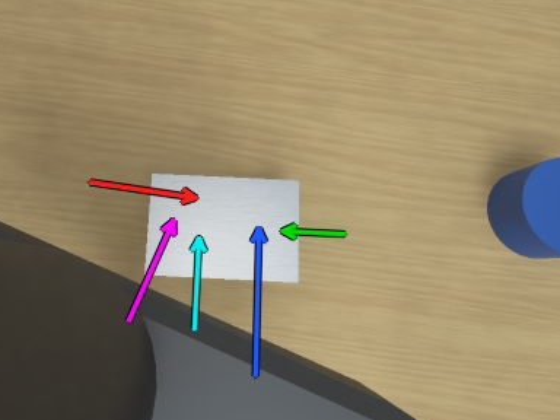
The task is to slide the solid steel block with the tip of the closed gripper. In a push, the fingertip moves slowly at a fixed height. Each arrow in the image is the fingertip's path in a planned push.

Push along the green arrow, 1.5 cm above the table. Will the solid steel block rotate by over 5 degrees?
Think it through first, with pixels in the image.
The push goes from (344, 234) to (282, 231).
In the image, it goes mostly left.
The center of mass is at (222, 229).
The push's line passes through the center of mass.
Pushing left, through the center of mass, slides it with almost no turn.
Answer: No.
